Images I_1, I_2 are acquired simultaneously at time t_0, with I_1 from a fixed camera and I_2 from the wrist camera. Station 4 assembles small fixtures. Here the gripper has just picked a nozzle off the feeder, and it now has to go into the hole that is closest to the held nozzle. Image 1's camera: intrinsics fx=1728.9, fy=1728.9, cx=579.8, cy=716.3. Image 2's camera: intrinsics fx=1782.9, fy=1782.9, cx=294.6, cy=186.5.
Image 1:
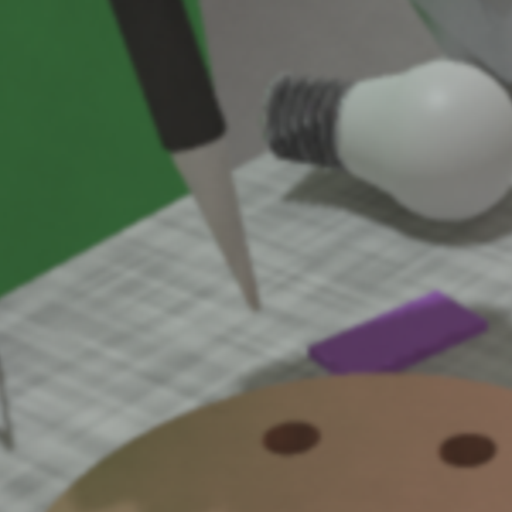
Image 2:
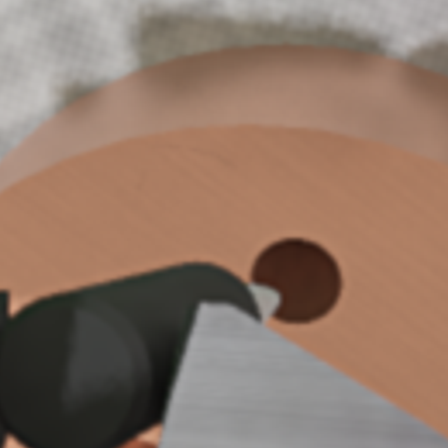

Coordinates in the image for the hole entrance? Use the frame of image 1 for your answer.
(291, 438)
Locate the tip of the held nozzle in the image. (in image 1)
(256, 310)
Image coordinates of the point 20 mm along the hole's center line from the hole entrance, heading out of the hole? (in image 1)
(277, 353)
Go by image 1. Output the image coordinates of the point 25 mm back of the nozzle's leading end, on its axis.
(212, 185)
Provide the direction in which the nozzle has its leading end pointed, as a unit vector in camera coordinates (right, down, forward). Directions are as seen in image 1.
[0.24, 0.83, 0.50]
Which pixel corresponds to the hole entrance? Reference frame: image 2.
(295, 281)
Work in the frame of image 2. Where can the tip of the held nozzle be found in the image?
(270, 298)
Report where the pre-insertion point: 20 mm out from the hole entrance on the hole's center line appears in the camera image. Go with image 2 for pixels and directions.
(279, 342)
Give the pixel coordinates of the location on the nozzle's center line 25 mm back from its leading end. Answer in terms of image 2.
(219, 318)
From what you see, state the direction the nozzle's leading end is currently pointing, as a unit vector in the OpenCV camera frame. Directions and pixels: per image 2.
[0.19, -0.02, 0.98]
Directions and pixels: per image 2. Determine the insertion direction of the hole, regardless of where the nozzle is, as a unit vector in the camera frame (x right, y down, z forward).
[0.10, -0.31, 0.95]
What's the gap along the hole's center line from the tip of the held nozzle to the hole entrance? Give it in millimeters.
25.7 mm
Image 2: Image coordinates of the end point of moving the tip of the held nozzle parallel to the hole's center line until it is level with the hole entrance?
(291, 224)
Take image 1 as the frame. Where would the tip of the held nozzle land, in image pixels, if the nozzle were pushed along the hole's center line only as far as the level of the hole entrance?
(275, 420)
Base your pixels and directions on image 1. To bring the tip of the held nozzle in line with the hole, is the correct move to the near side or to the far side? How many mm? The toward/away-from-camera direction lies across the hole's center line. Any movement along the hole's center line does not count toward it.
7.4 mm to the near side
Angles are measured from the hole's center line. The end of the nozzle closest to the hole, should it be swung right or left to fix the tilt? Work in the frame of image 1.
It should be swung left.
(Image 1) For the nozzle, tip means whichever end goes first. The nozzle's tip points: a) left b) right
b
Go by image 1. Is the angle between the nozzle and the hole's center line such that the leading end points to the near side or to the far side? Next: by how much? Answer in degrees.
15° to the near side
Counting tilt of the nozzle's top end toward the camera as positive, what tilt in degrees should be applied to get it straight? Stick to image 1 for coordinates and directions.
15°
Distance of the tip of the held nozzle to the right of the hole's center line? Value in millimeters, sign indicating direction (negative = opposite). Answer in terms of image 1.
-2.6
